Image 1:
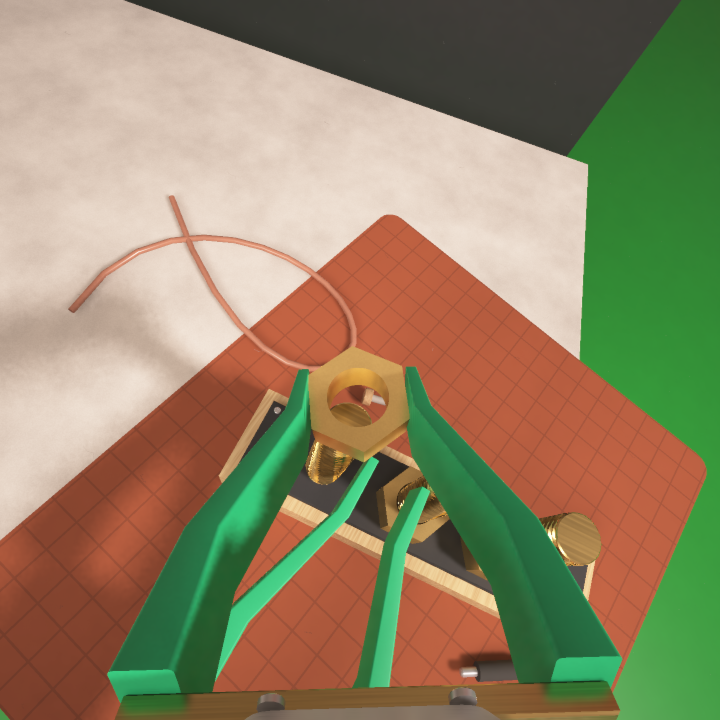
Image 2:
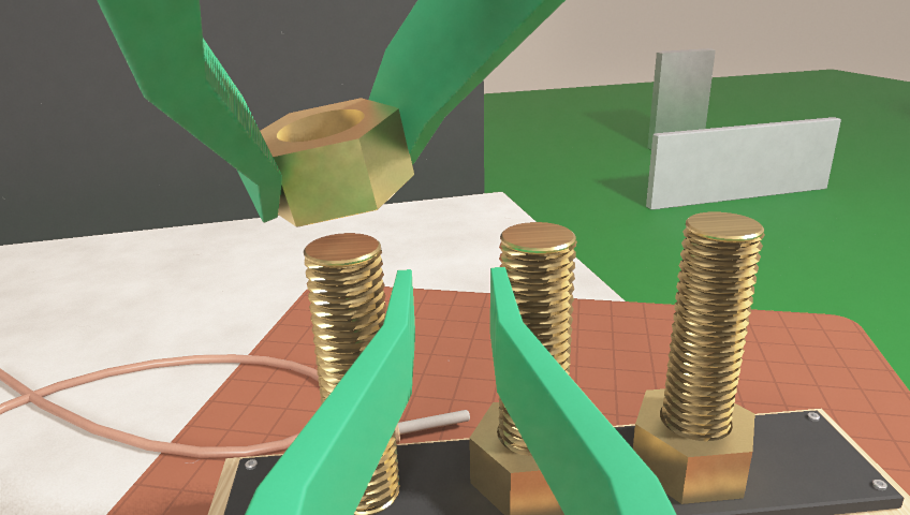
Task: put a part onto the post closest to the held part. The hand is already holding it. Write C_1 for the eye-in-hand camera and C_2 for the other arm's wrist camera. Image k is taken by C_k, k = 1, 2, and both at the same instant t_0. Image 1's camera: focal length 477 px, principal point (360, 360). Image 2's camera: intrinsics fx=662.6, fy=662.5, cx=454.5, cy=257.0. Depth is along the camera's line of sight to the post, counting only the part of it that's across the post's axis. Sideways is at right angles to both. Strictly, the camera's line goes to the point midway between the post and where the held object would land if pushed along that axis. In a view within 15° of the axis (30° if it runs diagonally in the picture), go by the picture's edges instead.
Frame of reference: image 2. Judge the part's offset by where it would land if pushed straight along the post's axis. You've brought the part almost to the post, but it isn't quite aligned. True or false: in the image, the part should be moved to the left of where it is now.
True
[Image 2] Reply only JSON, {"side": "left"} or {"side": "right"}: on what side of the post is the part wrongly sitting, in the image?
{"side": "right"}
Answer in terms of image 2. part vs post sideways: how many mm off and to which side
1.0 mm, right
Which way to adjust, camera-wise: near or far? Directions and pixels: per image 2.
Near.
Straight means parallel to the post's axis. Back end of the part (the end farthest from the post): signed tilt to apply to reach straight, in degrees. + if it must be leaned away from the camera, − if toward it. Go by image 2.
4.6°
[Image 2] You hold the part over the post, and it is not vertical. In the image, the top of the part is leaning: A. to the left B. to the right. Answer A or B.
A
